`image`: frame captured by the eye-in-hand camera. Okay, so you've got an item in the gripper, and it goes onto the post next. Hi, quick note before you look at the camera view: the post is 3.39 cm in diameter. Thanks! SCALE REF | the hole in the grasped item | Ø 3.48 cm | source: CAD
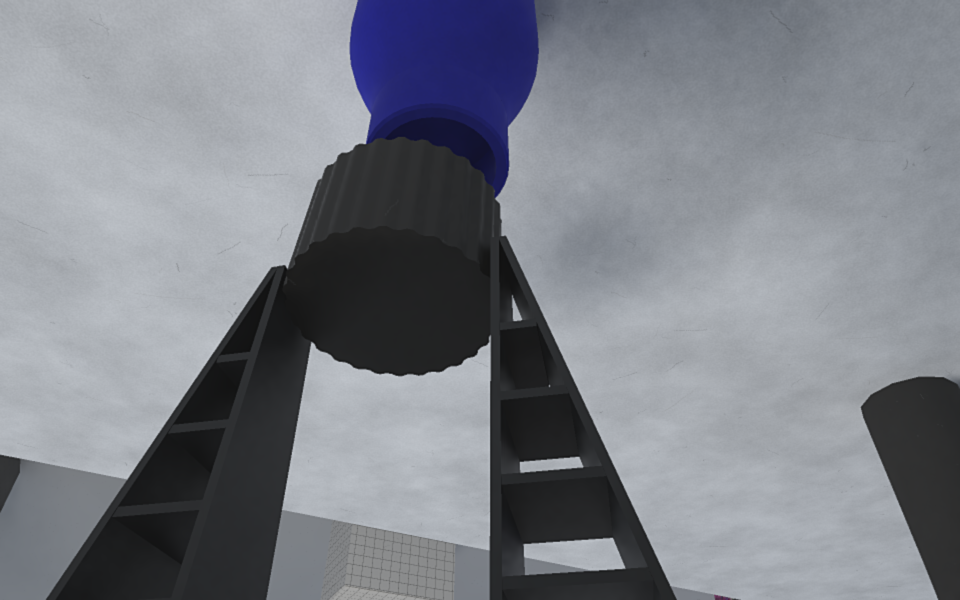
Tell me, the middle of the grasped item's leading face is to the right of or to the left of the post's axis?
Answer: Left
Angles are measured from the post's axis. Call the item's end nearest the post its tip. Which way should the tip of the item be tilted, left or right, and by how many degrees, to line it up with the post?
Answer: Left, 2 degrees
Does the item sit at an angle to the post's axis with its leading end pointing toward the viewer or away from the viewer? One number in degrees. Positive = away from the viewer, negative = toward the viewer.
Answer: +3
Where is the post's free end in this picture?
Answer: (436, 168)
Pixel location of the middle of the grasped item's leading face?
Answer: (407, 218)
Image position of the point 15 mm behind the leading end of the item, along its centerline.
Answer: (399, 266)
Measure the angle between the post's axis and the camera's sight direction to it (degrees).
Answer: 38
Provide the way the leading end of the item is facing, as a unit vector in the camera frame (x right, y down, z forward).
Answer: [0.03, -0.71, 0.70]
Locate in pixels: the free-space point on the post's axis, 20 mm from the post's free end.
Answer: (432, 227)
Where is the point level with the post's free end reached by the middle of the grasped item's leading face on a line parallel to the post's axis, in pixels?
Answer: (413, 167)
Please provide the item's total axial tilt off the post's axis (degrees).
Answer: 4
